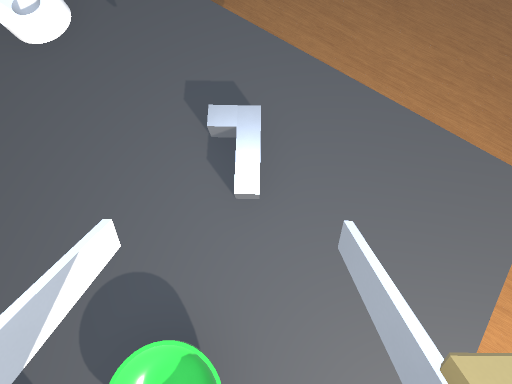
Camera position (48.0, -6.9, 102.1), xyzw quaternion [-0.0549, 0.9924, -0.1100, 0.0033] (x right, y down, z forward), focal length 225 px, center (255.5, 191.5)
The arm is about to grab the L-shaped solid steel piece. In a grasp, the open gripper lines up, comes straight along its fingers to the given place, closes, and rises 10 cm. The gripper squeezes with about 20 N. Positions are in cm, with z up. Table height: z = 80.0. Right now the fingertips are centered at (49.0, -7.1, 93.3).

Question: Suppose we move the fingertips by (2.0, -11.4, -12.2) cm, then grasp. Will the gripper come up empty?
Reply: No

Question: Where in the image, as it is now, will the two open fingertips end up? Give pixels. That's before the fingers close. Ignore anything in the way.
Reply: (196, 123) and (279, 123)
